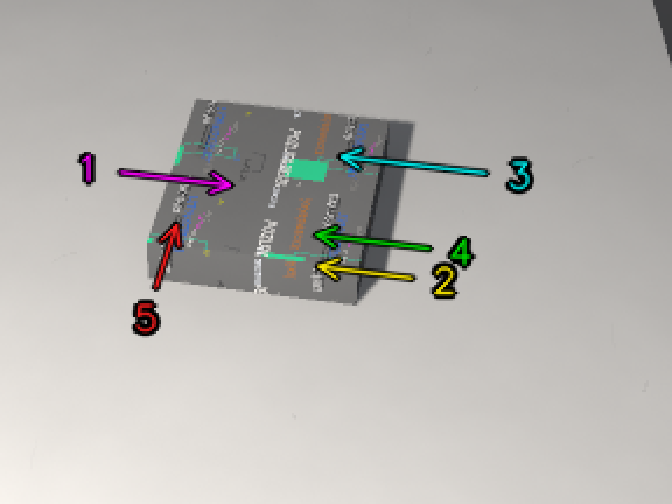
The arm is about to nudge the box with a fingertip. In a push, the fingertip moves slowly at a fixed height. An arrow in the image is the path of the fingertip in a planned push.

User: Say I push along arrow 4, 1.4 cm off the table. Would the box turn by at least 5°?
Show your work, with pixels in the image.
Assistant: The push goes from (429, 248) to (317, 234).
In the image, it goes mostly left.
The center of mass is at (272, 197). Projected to the push's height, it's at (272, 189).
The push's line passes below the center of mass.
Pushing left, below the center of mass, turns it clockwise.
Answer: Yes
